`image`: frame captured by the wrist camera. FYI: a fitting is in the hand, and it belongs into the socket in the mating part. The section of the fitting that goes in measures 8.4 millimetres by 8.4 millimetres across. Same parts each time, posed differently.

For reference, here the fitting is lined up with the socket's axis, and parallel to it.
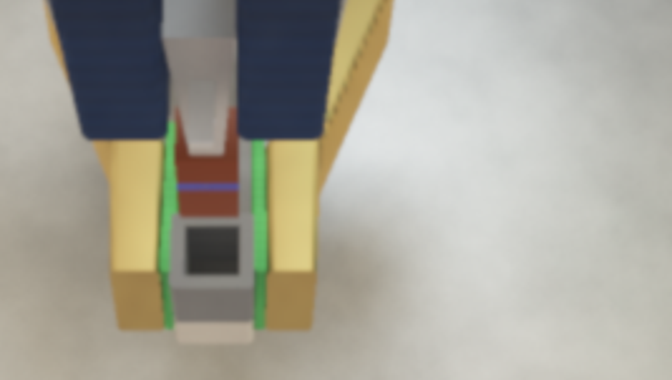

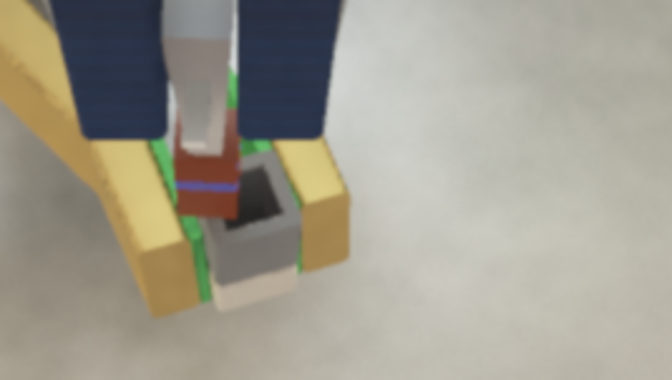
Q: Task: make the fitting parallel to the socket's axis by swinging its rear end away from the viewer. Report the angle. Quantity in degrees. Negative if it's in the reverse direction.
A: 0

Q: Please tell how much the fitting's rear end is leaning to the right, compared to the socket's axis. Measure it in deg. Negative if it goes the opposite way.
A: 0

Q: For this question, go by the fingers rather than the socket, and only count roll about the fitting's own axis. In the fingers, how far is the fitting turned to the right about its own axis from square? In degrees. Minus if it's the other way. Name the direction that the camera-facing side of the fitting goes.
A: -3

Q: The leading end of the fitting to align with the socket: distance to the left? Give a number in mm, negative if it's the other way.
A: -5

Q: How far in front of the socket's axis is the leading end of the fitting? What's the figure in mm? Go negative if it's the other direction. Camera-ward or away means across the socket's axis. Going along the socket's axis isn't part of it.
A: 1
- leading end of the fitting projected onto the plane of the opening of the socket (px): (210, 204)
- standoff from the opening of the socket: 3 mm

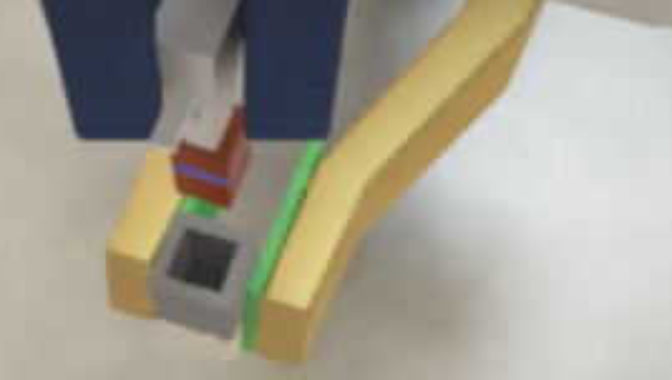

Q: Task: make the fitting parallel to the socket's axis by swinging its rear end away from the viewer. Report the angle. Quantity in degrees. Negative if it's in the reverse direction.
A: 3

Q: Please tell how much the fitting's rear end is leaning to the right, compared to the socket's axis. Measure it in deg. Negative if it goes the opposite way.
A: 0

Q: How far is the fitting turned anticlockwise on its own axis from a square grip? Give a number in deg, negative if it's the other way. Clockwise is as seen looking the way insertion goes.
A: -20

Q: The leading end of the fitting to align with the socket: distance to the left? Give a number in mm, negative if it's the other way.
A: 3

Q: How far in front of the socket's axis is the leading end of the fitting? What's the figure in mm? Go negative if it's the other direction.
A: -8
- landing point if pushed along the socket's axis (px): (216, 211)
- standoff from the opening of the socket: 10 mm

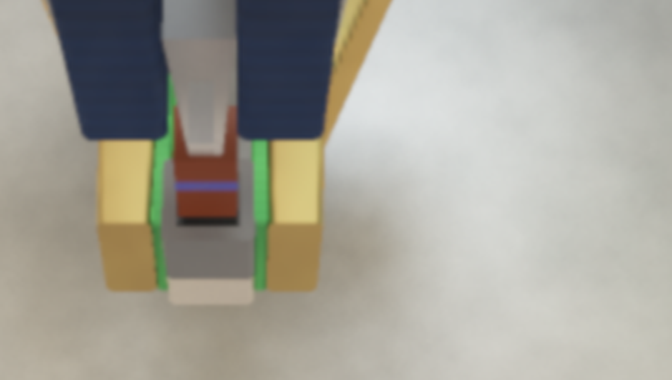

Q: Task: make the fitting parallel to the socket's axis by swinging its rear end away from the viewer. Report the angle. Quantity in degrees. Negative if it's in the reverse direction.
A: 0

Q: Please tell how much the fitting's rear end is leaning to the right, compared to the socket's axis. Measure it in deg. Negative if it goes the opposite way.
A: 0

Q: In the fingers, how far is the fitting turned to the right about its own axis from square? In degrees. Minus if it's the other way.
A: 0

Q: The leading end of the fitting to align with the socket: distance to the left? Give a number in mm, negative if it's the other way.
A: 0

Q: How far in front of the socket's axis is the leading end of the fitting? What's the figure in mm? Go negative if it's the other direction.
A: 0
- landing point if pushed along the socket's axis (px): (208, 198)
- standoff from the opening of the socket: 2 mm

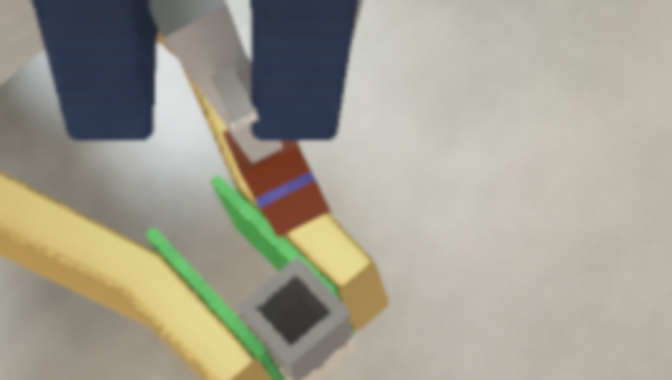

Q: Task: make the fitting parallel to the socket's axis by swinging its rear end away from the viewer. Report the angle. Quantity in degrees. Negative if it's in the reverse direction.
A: -15

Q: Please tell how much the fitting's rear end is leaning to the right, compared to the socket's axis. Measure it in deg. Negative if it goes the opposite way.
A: -9

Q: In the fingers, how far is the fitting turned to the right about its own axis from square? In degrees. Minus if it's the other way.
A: 19

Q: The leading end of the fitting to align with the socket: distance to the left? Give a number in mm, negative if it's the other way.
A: 4

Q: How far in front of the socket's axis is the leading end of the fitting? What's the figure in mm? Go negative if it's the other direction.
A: -6
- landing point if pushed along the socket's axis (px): (309, 269)
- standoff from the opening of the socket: 27 mm

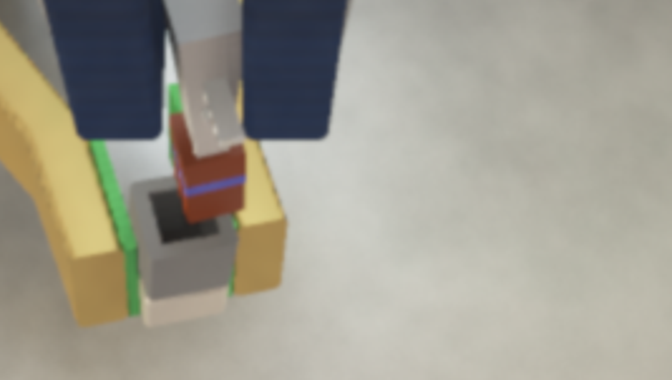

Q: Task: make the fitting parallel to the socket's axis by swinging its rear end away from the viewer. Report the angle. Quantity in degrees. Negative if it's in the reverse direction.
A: 2

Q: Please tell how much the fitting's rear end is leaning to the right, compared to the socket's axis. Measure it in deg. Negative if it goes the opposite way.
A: -6

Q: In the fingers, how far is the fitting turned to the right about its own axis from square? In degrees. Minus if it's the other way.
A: 15

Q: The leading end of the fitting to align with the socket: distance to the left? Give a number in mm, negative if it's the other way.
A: 3

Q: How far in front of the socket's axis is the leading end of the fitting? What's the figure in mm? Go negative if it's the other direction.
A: -1
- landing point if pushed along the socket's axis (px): (207, 208)
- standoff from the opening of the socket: 4 mm

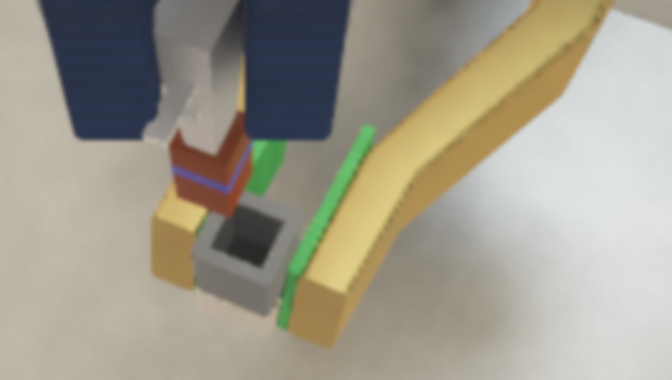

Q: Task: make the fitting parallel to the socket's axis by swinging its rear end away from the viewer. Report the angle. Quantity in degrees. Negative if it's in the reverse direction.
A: 0

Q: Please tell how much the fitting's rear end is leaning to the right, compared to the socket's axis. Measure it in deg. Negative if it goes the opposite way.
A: 0

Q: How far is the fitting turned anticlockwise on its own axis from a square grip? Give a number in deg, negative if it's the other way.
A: -24

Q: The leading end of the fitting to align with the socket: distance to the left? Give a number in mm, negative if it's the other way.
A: -4

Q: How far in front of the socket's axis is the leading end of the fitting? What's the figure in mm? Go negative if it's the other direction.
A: -2
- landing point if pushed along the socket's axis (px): (218, 221)
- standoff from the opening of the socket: 12 mm

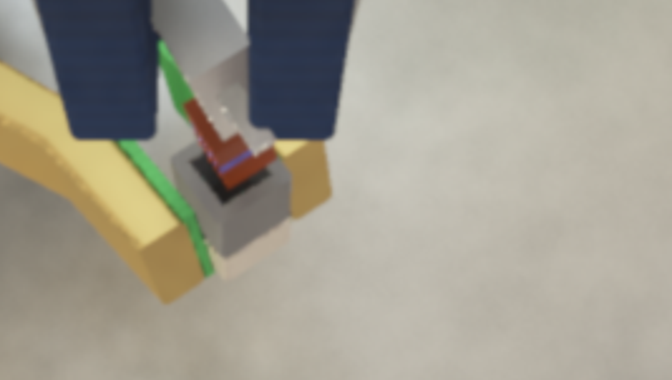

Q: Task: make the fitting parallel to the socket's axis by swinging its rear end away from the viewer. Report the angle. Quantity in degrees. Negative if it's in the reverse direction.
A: 8

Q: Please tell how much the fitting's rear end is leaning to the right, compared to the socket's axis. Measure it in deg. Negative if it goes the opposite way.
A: -5

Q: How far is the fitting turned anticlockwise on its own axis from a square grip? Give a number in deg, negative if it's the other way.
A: 31

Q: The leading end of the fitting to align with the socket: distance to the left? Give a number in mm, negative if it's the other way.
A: 1

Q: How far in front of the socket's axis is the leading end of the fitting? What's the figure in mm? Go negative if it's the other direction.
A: -1
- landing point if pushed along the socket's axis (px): (239, 161)
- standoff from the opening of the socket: 3 mm
